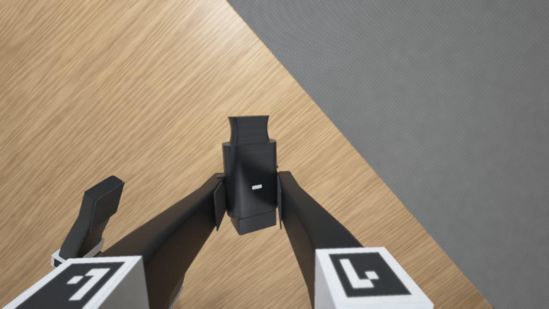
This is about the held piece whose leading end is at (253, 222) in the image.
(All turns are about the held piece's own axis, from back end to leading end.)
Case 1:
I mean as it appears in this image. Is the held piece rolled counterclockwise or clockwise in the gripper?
counterclockwise
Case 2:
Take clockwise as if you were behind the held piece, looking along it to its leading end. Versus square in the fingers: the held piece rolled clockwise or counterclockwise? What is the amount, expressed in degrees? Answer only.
25 deg counterclockwise
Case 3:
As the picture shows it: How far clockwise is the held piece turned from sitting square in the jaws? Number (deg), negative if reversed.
-25
